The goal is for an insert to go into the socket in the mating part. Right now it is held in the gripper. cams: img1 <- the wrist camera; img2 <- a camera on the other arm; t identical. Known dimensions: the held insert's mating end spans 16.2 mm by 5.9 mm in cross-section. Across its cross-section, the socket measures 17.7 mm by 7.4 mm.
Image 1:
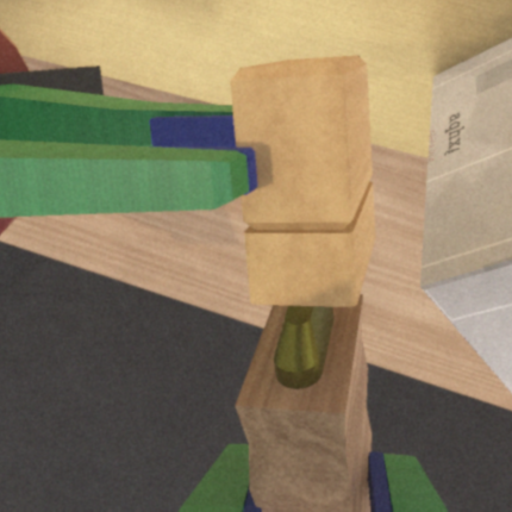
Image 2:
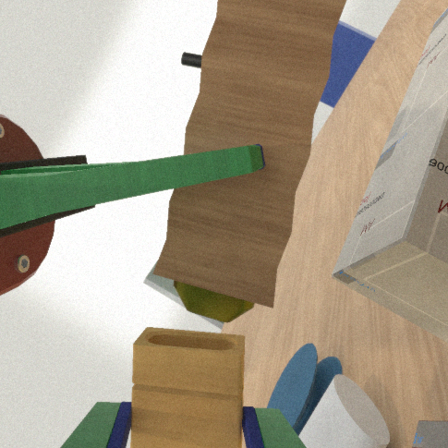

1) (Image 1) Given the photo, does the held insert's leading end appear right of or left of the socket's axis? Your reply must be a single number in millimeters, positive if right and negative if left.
-3

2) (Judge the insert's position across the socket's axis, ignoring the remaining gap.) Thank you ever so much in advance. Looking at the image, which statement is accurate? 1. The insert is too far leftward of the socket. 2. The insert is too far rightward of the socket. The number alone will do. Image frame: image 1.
1

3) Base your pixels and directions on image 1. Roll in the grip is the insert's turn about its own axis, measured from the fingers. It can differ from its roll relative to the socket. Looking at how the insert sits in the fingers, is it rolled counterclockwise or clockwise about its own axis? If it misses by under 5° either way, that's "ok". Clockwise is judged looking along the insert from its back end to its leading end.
counterclockwise

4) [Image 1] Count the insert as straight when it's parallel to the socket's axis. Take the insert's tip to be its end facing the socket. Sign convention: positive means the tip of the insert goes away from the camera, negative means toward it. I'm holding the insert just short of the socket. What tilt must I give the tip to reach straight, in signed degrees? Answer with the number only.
12

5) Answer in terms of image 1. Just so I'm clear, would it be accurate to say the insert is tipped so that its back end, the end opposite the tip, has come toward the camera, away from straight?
No

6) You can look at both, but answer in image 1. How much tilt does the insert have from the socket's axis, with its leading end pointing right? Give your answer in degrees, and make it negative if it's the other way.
-1

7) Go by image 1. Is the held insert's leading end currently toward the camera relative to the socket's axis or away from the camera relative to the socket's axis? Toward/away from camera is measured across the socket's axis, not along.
away

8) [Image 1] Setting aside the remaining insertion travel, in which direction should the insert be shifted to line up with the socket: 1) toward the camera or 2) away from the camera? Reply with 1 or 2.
1
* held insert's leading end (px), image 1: (302, 302)
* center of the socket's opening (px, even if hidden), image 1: (320, 265)
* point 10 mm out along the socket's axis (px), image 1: (325, 344)
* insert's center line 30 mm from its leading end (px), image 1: (320, 471)
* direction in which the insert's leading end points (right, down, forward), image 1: [-0.08, -0.92, -0.38]
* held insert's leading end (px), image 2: (208, 314)
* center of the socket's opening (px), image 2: (190, 339)
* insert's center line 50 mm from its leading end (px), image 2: (267, 61)
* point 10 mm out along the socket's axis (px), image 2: (192, 290)
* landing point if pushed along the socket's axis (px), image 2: (207, 347)
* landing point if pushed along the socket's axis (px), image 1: (298, 254)
